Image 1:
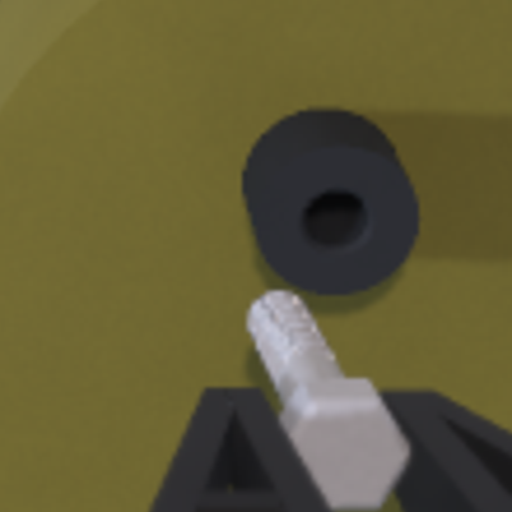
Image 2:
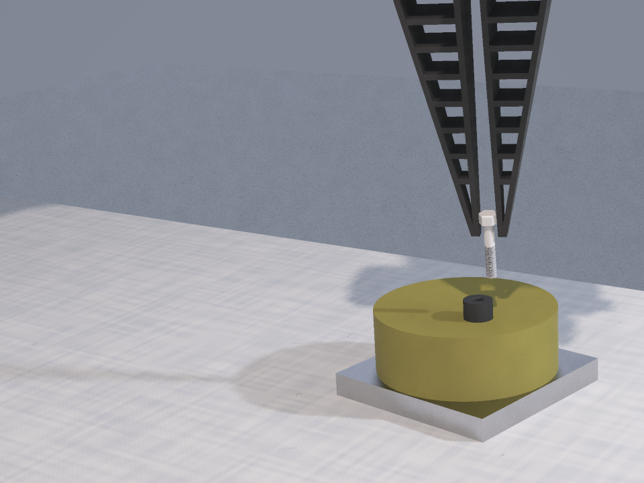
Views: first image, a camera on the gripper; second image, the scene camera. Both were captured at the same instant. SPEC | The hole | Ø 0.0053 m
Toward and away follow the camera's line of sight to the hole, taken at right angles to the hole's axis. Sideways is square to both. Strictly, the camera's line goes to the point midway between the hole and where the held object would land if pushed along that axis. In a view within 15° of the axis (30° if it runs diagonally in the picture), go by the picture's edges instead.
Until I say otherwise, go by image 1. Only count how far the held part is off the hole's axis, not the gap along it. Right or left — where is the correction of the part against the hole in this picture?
Right
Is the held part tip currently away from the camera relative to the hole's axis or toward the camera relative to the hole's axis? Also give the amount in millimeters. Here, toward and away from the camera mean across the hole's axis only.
away, 1.9 mm
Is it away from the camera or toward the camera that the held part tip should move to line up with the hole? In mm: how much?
toward, 1.9 mm
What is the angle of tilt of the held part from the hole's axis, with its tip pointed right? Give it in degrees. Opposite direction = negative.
-3
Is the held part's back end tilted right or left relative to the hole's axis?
right
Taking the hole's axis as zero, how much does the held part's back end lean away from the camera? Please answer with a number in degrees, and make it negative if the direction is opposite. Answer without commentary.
-8
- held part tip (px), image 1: (278, 318)
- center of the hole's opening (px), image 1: (337, 221)
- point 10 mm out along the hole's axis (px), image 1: (356, 271)
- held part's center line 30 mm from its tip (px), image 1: (341, 446)
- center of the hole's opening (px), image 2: (477, 299)
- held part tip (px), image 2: (491, 276)
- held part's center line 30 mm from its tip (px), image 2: (488, 217)
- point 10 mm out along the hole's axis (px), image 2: (477, 278)
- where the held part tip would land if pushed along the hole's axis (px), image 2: (492, 296)
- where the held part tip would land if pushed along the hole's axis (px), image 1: (262, 267)
